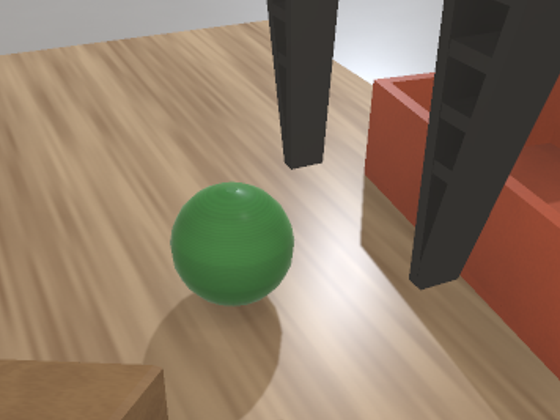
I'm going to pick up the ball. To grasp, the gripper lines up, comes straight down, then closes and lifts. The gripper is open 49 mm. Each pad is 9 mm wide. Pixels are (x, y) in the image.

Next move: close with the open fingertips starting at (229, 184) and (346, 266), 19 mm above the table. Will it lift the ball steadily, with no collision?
No
